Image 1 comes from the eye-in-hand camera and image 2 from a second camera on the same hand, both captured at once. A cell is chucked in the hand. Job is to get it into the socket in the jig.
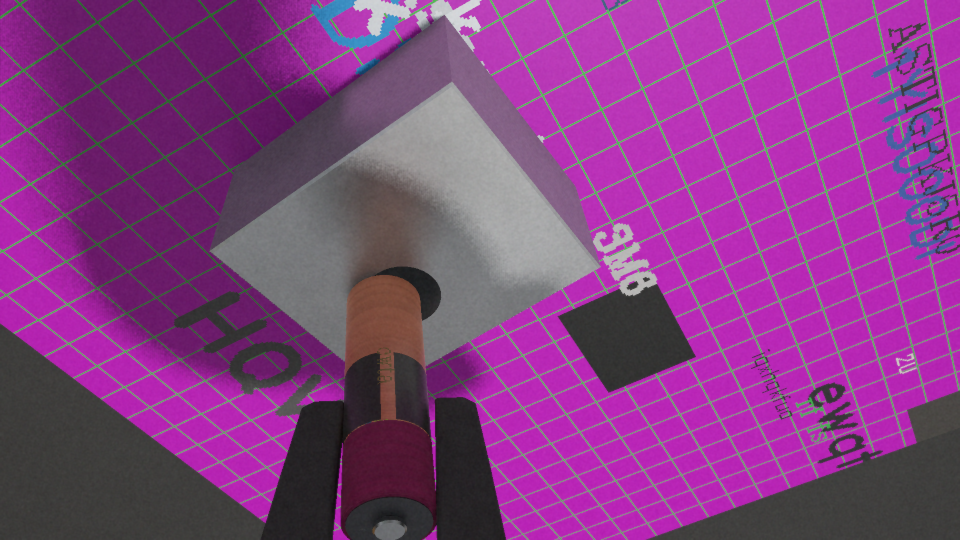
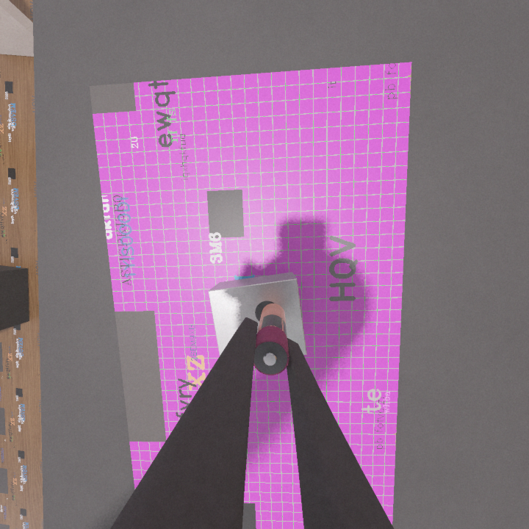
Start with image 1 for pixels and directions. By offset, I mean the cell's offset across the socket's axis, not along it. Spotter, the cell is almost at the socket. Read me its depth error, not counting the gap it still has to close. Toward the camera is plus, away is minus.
-1.1 mm
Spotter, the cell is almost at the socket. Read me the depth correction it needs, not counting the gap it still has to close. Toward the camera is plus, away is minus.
+1.1 mm
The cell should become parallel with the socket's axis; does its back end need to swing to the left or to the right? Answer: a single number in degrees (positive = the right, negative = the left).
-2
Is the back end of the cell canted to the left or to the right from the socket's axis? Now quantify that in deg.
Right, 2°
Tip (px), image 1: [383, 302]
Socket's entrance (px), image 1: [402, 296]
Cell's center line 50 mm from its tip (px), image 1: [389, 524]
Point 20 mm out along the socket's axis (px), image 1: [402, 370]
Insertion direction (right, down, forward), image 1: [-0.08, -0.62, 0.78]
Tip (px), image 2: [273, 314]
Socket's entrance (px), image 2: [267, 312]
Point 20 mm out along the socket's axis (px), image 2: [266, 325]
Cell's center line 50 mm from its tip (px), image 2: [270, 358]
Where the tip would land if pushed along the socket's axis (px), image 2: [273, 314]
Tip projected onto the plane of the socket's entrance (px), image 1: [383, 300]
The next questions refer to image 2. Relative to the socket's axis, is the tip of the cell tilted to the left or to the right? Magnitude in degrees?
Right, 2°
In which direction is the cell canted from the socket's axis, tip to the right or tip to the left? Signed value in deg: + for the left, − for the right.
-2
